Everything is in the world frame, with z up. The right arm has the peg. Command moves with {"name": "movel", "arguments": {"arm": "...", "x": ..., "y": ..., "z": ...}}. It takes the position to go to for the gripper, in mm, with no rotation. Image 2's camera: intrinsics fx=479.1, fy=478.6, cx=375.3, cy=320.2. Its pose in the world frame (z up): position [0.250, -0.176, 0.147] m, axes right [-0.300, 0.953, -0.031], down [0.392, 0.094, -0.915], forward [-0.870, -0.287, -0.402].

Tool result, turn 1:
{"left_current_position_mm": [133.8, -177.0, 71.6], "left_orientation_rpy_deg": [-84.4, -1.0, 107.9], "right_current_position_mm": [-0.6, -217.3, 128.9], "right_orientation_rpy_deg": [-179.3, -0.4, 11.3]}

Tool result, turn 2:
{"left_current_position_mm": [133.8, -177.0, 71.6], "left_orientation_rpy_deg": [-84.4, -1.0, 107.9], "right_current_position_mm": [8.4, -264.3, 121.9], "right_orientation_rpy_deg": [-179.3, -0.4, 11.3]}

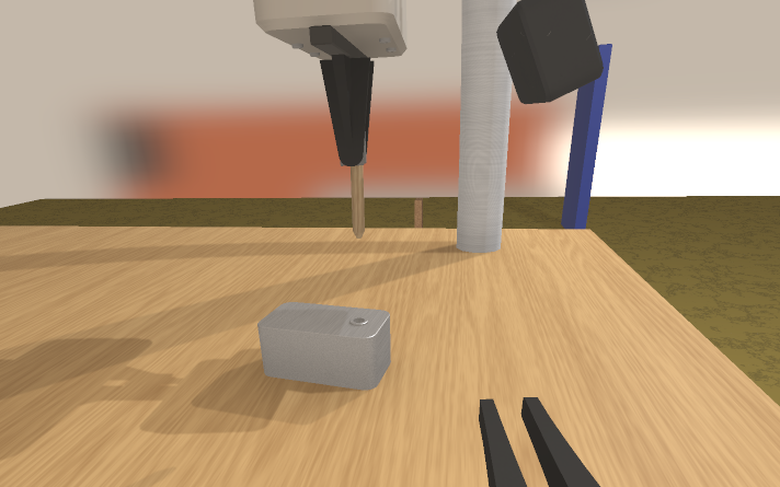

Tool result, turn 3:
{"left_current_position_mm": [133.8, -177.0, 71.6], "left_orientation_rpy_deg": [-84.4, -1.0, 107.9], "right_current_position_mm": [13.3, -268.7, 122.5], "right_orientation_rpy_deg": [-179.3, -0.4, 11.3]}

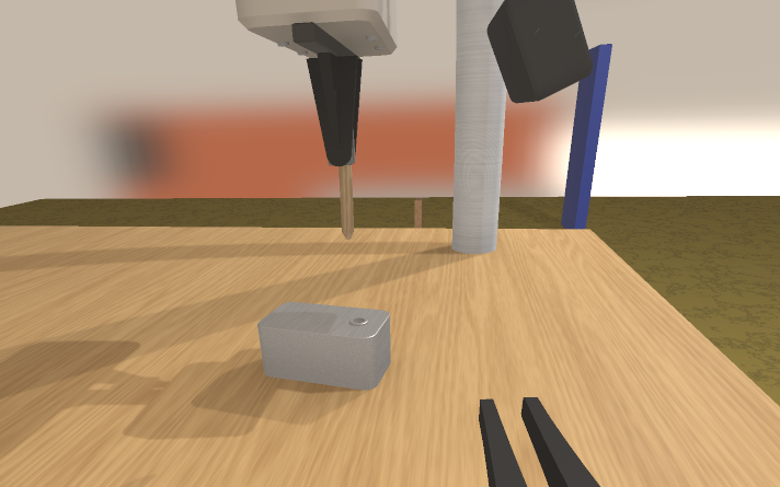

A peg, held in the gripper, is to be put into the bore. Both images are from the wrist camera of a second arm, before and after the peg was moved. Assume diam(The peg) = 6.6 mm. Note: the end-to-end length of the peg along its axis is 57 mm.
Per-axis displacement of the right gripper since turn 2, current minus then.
[4.9, -4.4, 0.6]
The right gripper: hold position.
{"name": "movel", "arguments": {"arm": "right", "x": 13.3, "y": -268.7, "z": 122.5}}
